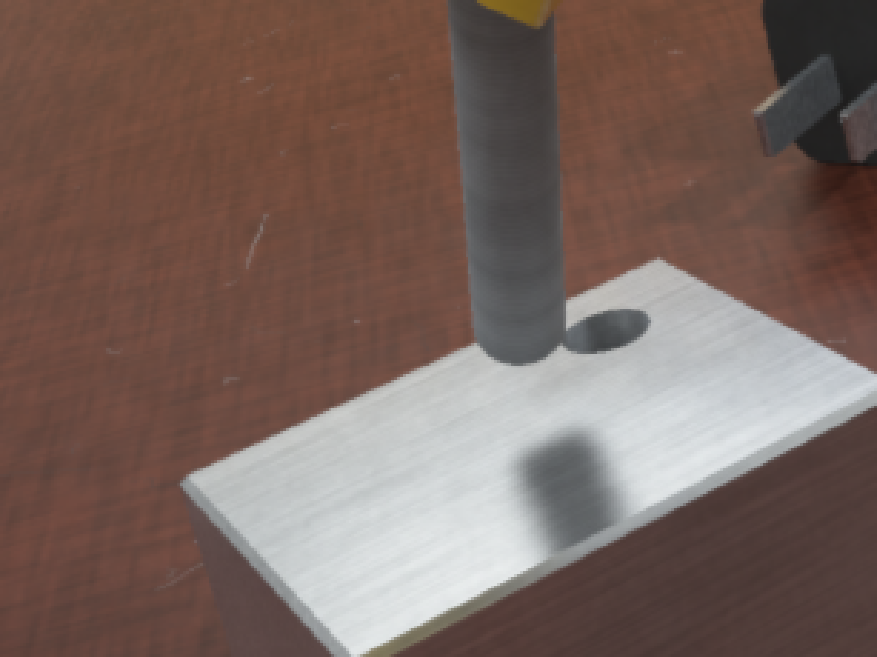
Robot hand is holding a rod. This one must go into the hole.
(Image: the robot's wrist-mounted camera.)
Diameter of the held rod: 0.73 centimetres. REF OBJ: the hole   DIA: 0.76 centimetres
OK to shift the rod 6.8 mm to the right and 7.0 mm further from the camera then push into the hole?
Not yet. Swing the rod's rear end 8 deg to the left and 31 deg further from the camera, pivoting on its lower end. Then make that move, and push it straight in.

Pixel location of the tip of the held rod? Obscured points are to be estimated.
(520, 333)

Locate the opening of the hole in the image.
(606, 331)

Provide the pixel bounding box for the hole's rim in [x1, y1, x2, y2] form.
[561, 308, 650, 354]

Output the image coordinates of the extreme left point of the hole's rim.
(561, 343)

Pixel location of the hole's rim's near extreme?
(611, 350)

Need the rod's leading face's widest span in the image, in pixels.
67

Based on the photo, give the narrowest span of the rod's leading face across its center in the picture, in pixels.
55

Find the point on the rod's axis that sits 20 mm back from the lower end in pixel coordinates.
(510, 172)

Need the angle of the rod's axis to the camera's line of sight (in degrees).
36

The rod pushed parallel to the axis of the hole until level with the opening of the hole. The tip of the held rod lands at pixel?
(535, 390)

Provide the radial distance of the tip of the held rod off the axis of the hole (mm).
9.7
